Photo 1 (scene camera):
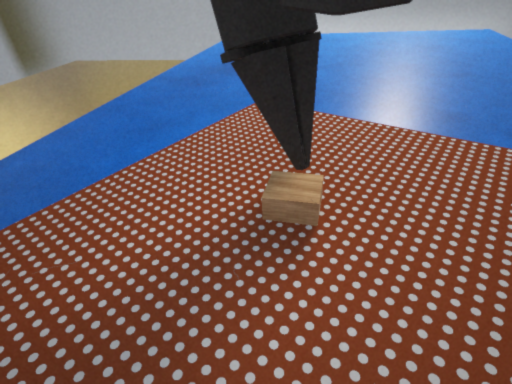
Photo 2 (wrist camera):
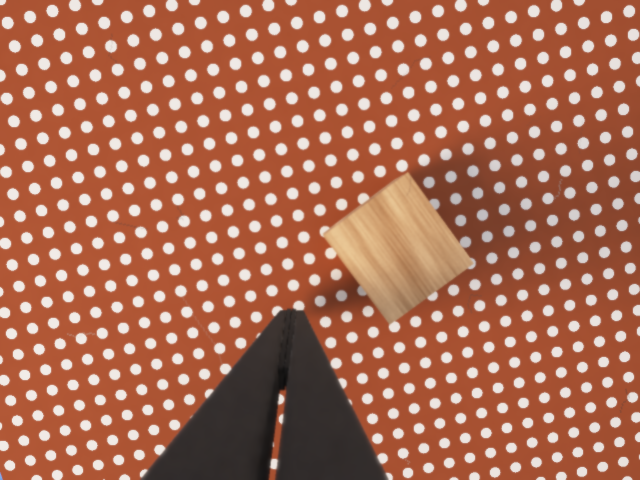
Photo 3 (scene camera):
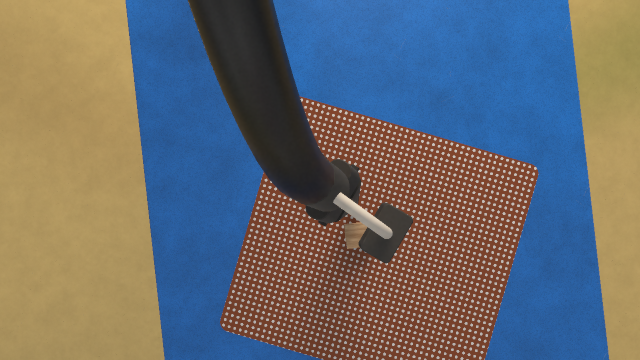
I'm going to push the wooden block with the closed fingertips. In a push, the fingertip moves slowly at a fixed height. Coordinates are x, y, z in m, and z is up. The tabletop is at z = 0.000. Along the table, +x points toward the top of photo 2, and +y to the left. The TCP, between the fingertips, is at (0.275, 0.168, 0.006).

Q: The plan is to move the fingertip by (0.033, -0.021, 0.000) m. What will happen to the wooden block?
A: It slides, and turns clockwise by about 30° (seen from above).

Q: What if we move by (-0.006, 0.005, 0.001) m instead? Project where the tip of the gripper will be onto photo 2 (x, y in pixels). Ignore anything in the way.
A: (279, 335)

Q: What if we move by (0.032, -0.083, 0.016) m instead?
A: (548, 234)

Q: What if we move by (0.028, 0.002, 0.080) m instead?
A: (205, 298)
